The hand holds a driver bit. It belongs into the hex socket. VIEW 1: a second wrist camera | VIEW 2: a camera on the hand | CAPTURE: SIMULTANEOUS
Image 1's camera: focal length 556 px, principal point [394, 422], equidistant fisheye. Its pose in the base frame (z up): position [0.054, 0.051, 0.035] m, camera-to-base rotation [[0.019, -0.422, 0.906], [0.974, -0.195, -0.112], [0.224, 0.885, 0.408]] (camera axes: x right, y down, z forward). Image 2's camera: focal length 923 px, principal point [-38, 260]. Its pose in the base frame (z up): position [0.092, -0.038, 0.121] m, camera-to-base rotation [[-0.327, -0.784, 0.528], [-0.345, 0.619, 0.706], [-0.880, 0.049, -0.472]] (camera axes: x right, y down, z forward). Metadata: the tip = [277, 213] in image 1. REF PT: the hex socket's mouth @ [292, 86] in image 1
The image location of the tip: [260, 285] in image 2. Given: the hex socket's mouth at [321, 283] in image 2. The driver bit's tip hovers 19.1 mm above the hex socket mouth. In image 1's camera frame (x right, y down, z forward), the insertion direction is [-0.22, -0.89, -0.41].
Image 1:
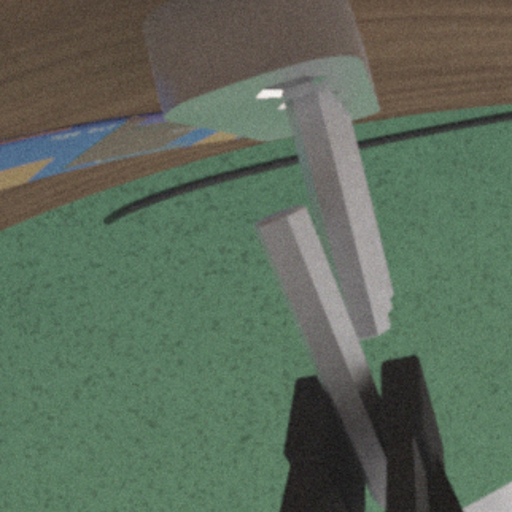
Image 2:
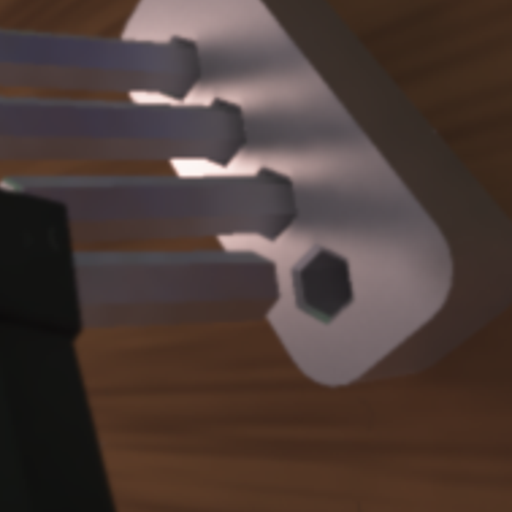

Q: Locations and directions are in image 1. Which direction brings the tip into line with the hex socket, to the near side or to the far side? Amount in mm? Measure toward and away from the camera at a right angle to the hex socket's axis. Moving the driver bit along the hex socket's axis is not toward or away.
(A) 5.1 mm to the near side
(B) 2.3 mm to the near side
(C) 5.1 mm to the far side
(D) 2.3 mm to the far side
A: D
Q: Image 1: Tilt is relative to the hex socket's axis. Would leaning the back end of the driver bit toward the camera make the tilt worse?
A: No
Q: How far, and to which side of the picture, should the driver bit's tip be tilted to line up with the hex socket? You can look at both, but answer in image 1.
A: 6° to the right
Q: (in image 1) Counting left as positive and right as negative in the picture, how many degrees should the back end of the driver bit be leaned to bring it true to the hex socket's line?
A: 6°
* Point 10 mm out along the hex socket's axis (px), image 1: [307, 146]
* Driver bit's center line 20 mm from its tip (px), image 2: [117, 289]
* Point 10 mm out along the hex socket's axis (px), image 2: [269, 288]
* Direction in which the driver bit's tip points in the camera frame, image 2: [0.94, -0.01, 0.34]
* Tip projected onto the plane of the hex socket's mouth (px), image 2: [365, 276]
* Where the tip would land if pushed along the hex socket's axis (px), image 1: [247, 95]
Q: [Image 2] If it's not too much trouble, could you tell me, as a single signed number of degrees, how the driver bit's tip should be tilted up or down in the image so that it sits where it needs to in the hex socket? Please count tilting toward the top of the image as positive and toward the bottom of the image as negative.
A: +3°
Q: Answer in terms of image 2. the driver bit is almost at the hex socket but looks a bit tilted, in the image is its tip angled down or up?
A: its tip is angled down.
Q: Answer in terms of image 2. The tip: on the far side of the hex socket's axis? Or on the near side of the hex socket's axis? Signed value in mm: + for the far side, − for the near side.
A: -7.3
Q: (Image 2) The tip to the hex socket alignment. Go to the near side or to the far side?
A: Far side
